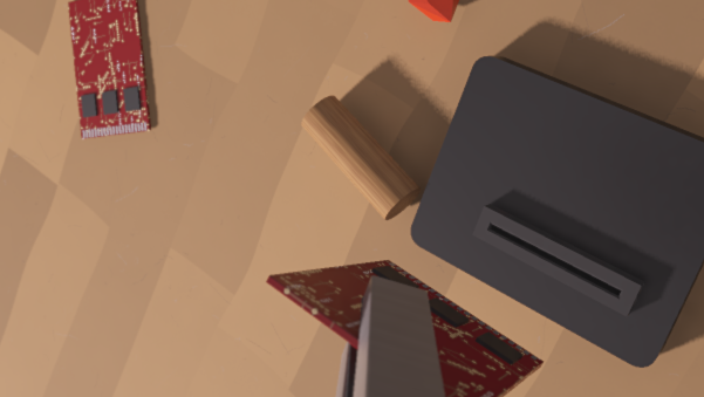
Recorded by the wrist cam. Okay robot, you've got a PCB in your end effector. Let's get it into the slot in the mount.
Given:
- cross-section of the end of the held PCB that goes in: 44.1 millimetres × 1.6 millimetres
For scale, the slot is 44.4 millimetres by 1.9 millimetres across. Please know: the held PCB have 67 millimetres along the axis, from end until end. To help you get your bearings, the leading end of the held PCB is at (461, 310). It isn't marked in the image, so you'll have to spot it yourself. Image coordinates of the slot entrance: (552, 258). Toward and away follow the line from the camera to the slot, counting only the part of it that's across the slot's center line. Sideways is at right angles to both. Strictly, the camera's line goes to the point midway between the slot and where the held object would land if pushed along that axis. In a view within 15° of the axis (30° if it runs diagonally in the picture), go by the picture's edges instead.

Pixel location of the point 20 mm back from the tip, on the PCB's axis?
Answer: (437, 319)
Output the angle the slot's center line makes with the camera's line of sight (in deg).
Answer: 20°
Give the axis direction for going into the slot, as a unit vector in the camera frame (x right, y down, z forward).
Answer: [0.57, -0.02, 0.82]
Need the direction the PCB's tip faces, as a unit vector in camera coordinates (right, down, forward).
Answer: [0.46, 0.13, 0.88]
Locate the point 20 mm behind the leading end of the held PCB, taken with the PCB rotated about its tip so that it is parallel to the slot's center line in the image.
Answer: (427, 331)
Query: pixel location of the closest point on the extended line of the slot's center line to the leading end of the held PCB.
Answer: (457, 318)
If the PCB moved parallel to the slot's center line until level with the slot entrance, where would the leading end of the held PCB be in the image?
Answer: (555, 253)
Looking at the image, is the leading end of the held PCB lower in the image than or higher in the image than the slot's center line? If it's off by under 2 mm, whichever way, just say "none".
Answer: none
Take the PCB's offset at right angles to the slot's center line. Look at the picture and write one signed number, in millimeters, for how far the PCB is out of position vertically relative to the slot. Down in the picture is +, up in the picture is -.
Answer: -1 mm
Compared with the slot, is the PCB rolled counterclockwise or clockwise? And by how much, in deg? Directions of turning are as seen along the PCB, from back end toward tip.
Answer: clockwise, 4°
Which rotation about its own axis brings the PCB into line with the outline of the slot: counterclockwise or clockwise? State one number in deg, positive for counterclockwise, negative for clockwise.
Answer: 4
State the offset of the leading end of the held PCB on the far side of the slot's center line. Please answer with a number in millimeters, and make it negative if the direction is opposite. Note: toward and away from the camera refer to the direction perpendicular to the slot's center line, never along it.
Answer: -2
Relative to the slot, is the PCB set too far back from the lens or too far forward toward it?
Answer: Too far forward toward the lens, 2 mm.
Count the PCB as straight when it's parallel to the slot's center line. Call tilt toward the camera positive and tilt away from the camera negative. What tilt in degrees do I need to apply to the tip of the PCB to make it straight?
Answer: +10°
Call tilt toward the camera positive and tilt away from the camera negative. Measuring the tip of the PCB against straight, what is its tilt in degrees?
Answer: -10°
